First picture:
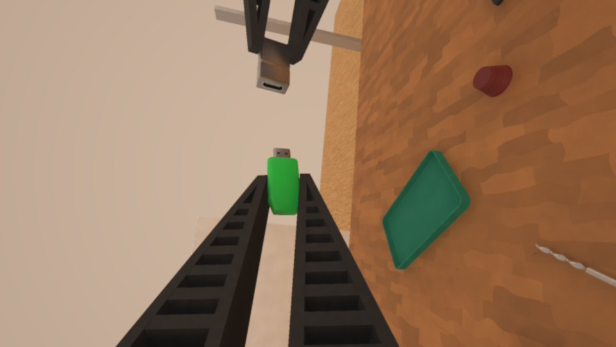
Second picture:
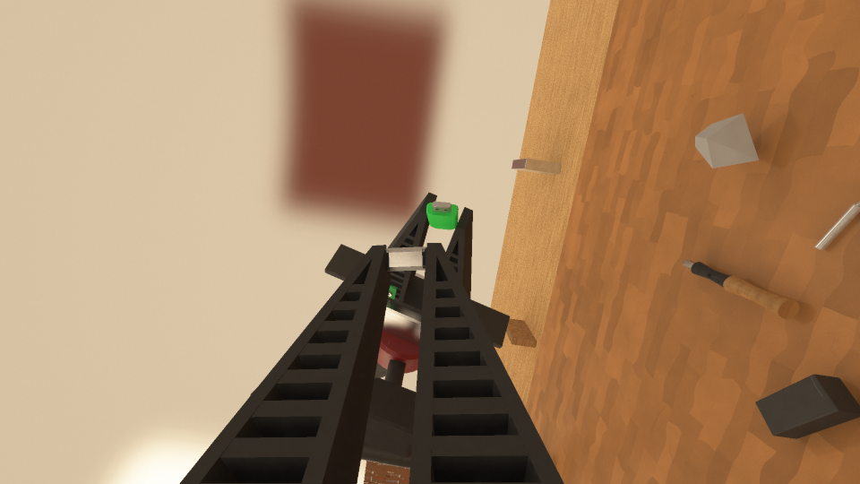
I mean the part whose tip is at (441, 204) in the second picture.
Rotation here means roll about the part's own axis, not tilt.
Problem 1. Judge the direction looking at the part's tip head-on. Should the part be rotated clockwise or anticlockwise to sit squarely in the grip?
clockwise
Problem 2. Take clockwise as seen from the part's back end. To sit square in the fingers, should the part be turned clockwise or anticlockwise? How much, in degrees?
17° anticlockwise
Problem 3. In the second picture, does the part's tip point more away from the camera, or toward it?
toward
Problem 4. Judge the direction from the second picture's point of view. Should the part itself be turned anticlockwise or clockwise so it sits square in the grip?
clockwise
